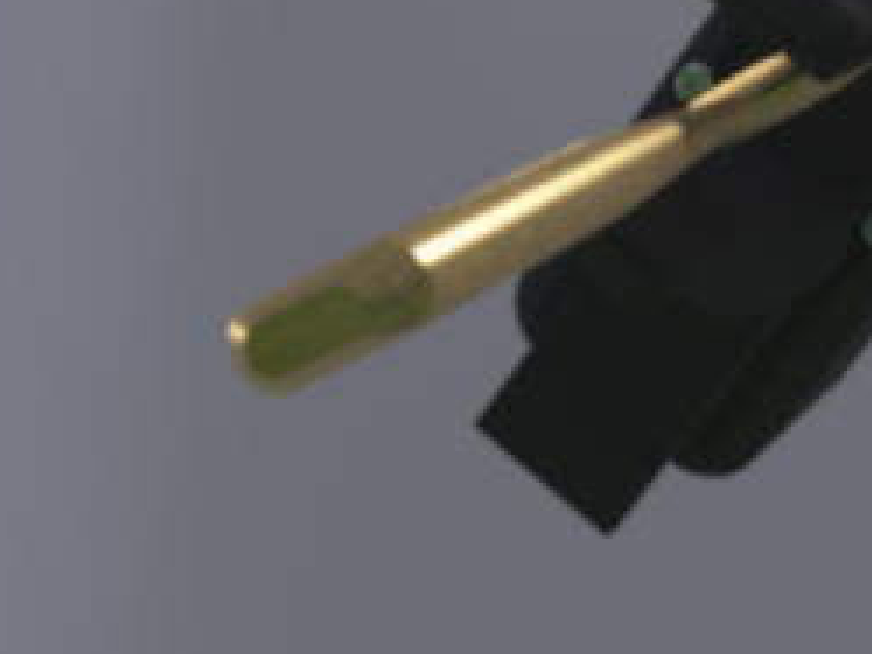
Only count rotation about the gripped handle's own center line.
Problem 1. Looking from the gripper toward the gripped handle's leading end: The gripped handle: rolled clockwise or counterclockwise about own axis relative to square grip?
Counterclockwise
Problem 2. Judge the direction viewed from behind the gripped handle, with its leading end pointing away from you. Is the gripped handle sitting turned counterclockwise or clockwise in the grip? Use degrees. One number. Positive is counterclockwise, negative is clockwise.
25
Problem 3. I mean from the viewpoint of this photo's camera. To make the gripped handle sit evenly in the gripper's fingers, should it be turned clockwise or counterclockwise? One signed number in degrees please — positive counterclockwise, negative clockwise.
25
